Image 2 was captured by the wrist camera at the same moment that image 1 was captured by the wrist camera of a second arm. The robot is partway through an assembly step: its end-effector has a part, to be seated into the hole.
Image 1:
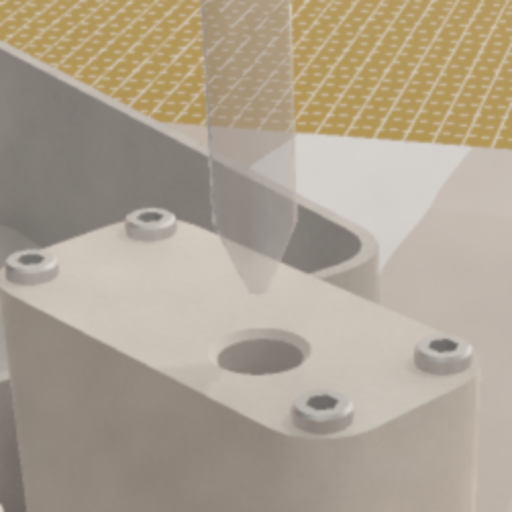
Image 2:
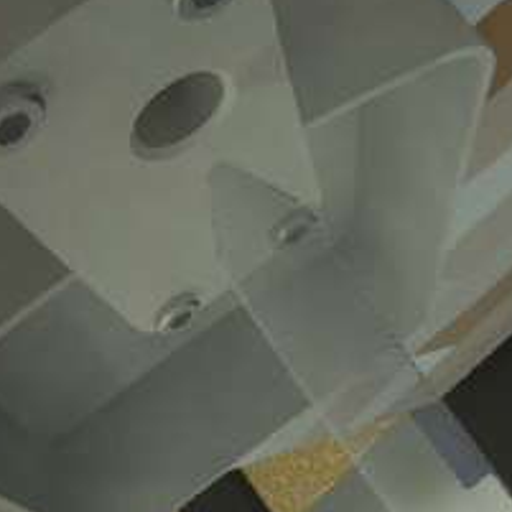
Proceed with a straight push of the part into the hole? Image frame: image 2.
Yes. It's lined up and straight, so slide it straight in.
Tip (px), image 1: (257, 290)
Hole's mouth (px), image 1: (260, 351)
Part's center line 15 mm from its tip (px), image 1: (252, 165)
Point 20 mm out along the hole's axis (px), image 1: (253, 190)
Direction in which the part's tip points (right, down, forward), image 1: [0.00, 0.83, 0.55]
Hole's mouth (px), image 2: (183, 116)
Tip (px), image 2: (217, 169)
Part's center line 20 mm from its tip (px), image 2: (322, 324)
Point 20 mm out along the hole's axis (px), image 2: (278, 260)
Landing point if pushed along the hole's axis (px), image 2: (183, 116)
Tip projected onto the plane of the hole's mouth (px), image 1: (260, 351)
